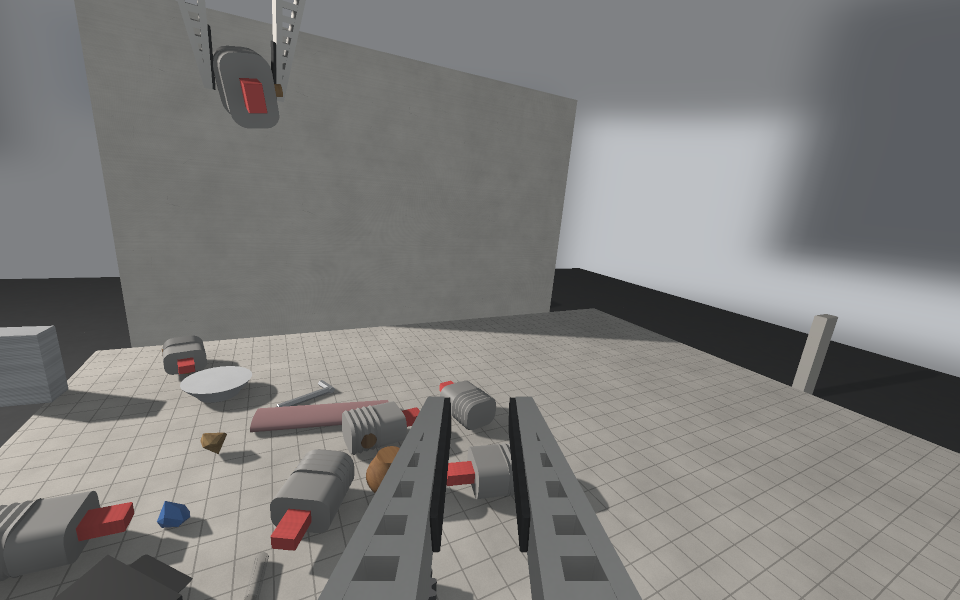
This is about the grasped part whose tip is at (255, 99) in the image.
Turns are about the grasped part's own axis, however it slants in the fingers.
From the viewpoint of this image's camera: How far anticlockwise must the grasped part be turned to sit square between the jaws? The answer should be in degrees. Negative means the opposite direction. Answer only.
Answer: -9
